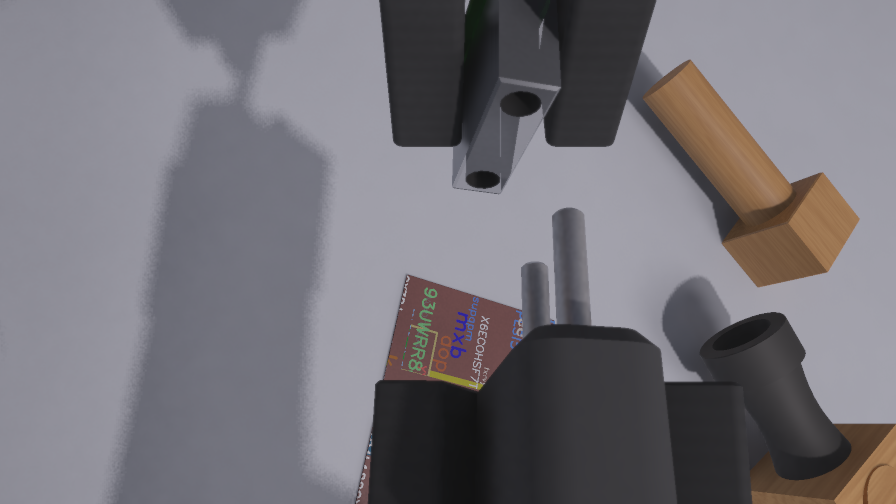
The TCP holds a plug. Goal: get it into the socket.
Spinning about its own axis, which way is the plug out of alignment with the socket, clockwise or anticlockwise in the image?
It's out anticlockwise.
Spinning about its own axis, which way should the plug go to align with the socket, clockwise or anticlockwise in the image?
It should go clockwise.
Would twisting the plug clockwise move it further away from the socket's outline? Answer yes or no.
No
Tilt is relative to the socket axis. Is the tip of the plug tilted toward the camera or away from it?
toward
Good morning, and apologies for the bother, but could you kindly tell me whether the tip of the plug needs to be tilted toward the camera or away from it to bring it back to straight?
Away
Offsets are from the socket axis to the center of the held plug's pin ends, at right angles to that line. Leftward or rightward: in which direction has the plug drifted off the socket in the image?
Rightward
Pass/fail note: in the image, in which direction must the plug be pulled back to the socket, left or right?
Left
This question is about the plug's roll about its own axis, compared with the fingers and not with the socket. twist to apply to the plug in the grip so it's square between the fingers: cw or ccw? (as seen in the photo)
ccw
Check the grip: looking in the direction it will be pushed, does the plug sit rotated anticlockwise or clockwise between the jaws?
It sits rotated clockwise between the jaws.
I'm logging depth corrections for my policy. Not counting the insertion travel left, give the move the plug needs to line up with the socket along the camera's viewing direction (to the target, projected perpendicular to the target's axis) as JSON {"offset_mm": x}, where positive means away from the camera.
{"offset_mm": -12.5}
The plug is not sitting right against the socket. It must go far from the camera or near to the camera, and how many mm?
Near to the camera, by 12.5 mm.
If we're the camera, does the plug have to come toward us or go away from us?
toward us
